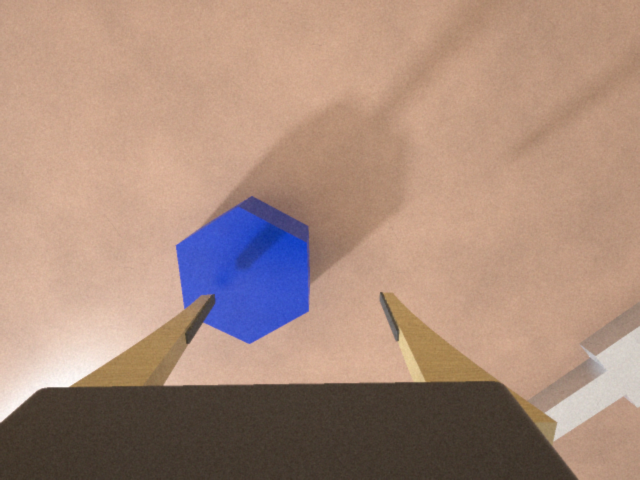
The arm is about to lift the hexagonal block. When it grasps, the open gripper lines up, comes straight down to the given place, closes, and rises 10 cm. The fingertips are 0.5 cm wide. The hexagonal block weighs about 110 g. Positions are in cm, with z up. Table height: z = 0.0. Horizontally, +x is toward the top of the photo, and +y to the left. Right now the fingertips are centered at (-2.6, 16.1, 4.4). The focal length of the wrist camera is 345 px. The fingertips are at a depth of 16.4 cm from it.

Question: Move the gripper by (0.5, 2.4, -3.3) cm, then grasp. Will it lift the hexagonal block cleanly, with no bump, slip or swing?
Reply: Yes.

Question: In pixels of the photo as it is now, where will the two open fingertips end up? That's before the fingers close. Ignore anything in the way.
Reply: (188, 266) and (327, 264)

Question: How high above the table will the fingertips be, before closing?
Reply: 1.2 cm

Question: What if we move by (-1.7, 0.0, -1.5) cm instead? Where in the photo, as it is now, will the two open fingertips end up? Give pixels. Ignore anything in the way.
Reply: (226, 315) and (373, 313)

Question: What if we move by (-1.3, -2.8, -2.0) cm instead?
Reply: (280, 305) and (423, 303)
